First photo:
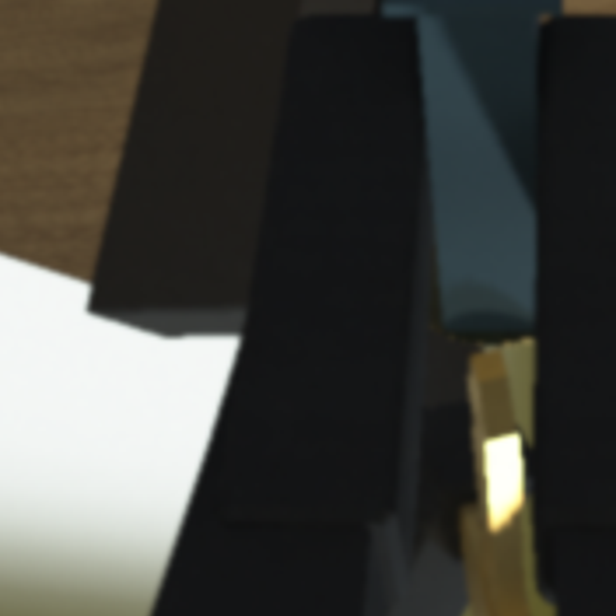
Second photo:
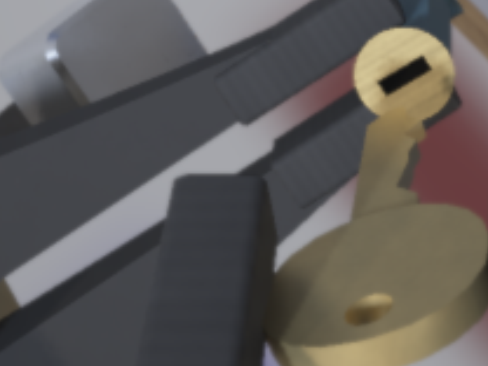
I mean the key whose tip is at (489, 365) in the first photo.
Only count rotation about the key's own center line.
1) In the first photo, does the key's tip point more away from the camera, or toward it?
toward

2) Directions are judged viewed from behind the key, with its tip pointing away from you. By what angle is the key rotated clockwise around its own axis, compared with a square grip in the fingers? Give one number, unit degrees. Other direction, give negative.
-16
